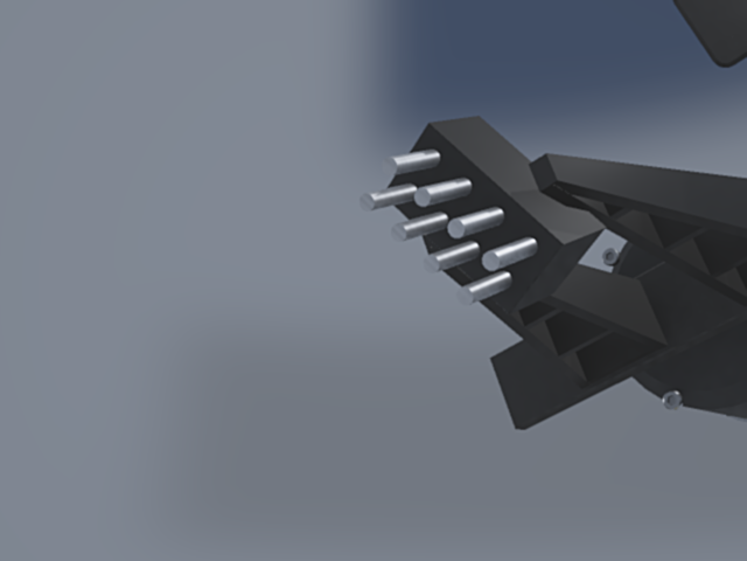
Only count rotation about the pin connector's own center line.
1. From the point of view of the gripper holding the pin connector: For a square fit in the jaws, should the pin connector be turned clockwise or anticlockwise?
anticlockwise
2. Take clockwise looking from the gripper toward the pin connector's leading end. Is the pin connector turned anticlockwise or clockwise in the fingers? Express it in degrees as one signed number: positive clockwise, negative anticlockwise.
+20
